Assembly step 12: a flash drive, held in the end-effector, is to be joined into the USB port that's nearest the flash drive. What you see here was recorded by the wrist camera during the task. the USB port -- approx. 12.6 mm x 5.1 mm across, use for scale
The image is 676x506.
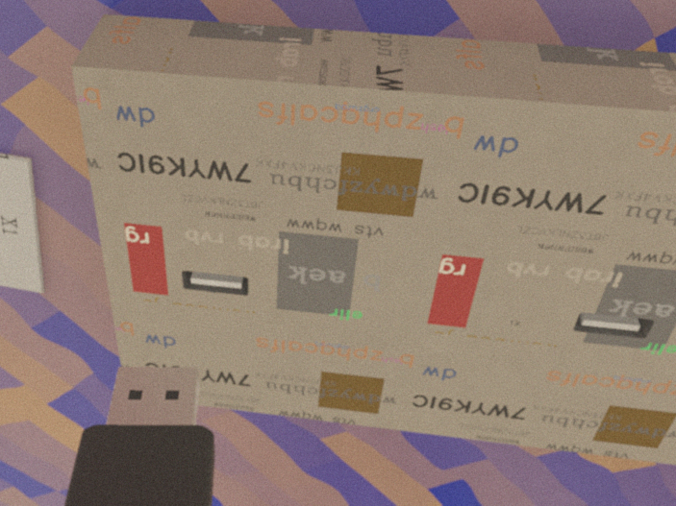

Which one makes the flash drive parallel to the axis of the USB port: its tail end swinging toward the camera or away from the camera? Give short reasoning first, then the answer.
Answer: If it were straight, the flash drive would be seen about 56° from end-on
It's seen about 46° from end-on
Its tail end leans 56 - 46 = 10° toward the camera, so its tip points away from the camera
Answer: away

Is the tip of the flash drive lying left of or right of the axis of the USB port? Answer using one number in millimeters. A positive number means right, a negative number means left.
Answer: -5.1

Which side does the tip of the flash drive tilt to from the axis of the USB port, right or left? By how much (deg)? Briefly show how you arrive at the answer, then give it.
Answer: Tip at [159, 376]
20 mm back along its center line: [141, 492]
If it were straight, that would be at [123, 503]
The difference has a component of 15.1 px right
At about 7.72 px/mm, that's 15.1 / 7.72 = 2.0 mm
Its tail end leans asin(2.0 / 20) = 6° that way, so its tip points left
Answer: 6° left

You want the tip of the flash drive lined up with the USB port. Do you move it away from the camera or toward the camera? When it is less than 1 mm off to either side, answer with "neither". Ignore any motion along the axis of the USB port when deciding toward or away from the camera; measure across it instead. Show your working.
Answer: Tip at [159, 376], USB port at [215, 283]
Gap along the axis ≈ 28.6 mm
Pushed straight in, it lands at [196, 244]
Its miss has a component of 32.4 px toward the camera
Scale that way ≈ 3.74 px/mm
Offset = 32.4 / 3.74 = 8.7 mm
Answer: away

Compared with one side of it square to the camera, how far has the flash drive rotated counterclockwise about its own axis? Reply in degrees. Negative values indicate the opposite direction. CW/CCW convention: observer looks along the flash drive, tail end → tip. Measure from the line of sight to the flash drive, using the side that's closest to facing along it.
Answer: 10

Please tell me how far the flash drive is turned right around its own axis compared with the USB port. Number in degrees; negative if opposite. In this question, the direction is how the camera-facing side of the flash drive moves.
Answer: -1
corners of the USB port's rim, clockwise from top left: [181, 270], [248, 277], [248, 296], [182, 288]
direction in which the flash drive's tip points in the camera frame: [0.01, -0.50, 0.86]
